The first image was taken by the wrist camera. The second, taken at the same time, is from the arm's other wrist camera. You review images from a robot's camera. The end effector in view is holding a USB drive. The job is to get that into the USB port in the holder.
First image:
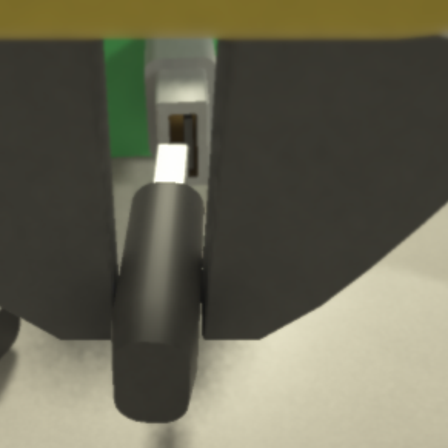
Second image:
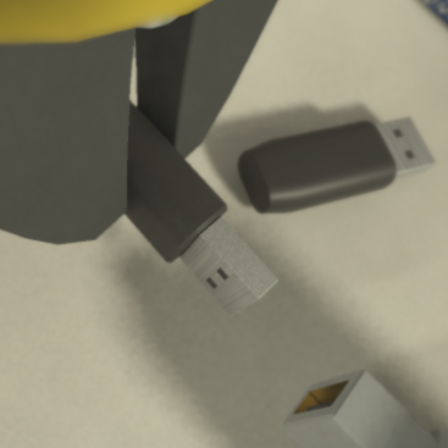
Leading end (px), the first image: (172, 179)
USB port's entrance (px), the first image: (183, 146)
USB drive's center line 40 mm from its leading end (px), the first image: (152, 371)
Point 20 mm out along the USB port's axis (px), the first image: (187, 214)
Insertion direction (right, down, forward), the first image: [0.00, -0.63, 0.77]
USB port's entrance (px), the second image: (319, 398)
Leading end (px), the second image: (254, 299)
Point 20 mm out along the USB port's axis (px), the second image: (218, 297)
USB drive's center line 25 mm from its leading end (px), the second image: (141, 173)
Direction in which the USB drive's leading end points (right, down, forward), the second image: [0.65, 0.72, -0.22]
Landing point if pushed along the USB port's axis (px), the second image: (340, 384)
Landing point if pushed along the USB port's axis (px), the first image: (171, 126)
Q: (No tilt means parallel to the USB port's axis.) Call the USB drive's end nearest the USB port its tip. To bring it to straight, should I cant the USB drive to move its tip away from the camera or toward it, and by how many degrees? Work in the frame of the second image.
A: Tip away from the camera, 1.5°
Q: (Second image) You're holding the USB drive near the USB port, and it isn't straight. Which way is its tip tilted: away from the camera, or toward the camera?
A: toward
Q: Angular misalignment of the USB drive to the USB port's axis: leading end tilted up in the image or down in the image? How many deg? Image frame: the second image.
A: Down, 3.7°
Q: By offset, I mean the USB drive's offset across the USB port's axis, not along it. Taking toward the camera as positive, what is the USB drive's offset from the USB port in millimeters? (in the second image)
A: 2.7 mm
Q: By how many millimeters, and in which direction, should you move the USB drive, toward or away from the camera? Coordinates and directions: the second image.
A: 2.7 mm away from the camera
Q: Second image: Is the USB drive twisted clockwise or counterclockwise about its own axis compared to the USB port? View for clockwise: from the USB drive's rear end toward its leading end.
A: Clockwise
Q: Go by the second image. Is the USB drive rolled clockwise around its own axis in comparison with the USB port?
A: Yes
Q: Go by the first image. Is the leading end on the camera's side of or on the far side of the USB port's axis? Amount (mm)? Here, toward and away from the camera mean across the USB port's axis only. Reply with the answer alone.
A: Camera's side, 3.9 mm
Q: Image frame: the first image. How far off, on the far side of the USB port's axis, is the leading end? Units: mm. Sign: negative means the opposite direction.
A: -3.9
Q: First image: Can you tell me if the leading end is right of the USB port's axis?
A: No
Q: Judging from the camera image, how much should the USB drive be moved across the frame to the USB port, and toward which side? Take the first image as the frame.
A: 2.0 mm toward the right
